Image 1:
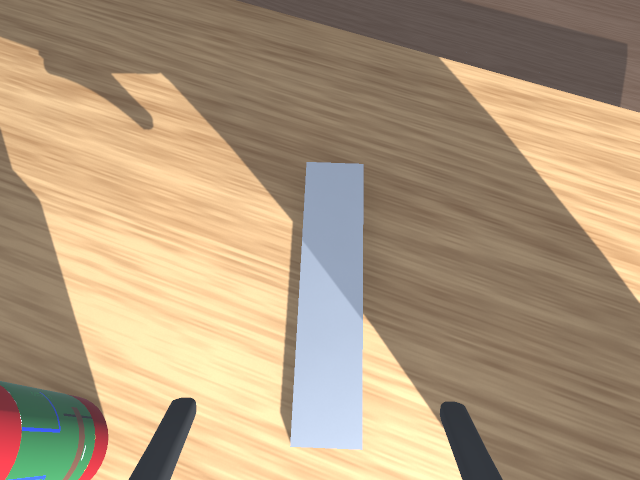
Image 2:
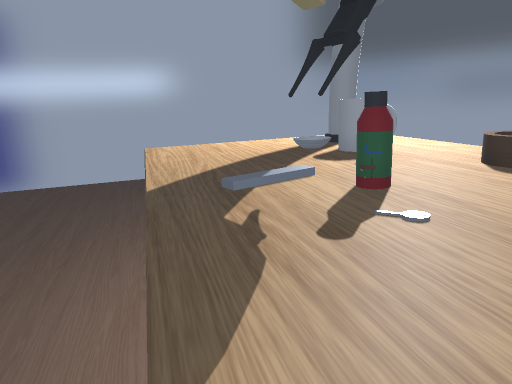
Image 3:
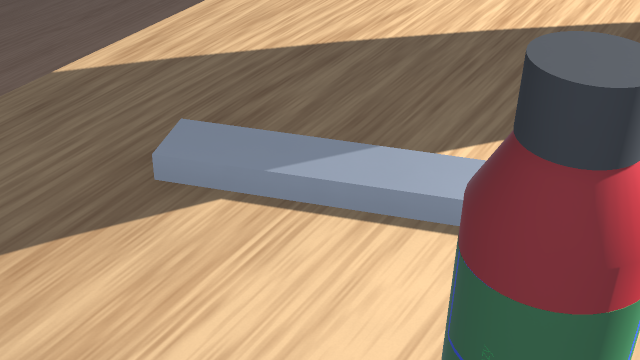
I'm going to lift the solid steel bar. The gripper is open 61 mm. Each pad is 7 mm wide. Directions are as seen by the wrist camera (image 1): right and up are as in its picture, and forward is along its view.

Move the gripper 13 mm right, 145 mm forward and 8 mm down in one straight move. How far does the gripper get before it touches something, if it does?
About 130 mm
